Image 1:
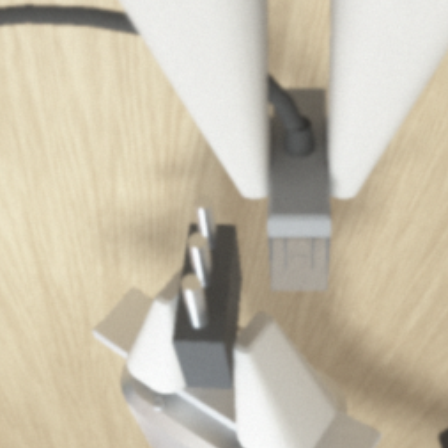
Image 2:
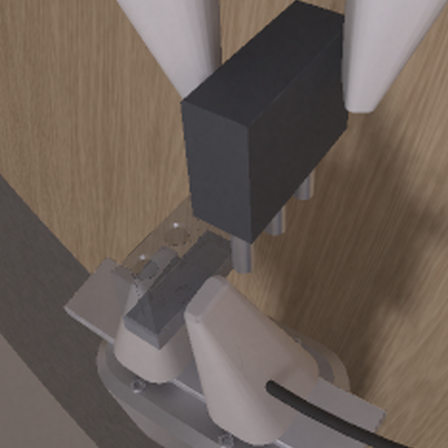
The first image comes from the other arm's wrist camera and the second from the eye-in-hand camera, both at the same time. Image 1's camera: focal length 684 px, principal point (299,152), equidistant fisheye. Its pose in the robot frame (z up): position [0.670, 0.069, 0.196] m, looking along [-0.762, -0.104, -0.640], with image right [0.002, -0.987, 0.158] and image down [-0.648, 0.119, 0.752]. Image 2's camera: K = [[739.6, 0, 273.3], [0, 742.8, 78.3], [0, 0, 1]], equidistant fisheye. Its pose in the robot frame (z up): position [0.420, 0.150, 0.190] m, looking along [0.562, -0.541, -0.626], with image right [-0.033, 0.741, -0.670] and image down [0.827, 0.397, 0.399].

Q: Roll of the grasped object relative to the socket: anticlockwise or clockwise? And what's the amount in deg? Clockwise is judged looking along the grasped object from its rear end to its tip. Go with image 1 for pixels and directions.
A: Anticlockwise, 2°
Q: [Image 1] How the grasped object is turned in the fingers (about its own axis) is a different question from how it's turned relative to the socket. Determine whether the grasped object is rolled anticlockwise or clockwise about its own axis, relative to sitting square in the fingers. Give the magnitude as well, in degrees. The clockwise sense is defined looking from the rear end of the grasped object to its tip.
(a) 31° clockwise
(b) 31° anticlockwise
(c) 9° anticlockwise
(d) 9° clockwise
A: a
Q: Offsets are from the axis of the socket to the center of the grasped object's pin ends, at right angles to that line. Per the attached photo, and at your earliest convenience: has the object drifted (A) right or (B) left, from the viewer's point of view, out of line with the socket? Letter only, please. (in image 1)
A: B
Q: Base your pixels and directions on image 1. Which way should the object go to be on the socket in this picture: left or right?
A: right
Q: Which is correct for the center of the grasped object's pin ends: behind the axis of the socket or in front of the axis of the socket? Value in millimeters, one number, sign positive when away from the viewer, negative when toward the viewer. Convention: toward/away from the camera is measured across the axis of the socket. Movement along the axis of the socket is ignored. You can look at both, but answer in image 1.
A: 7.9
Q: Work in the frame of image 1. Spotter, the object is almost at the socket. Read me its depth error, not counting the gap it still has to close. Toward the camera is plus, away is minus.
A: -7.9 mm
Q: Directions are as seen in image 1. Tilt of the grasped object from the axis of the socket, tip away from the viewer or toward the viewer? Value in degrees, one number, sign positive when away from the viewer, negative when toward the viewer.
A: 0
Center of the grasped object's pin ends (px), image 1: (197,240)
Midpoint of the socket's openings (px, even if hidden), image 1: (299,223)
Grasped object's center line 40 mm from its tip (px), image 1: (214,324)
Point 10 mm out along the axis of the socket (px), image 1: (299,250)
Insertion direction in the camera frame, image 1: [0.00, -0.69, -0.72]
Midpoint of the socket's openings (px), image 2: (176,234)
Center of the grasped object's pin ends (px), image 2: (275,227)
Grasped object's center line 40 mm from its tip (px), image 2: (274,75)
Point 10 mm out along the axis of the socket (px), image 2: (172,205)
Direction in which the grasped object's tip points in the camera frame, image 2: [0.00, 0.80, 0.60]
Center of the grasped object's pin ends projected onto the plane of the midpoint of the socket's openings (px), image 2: (275,265)
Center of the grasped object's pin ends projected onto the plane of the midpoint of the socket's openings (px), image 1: (190,205)
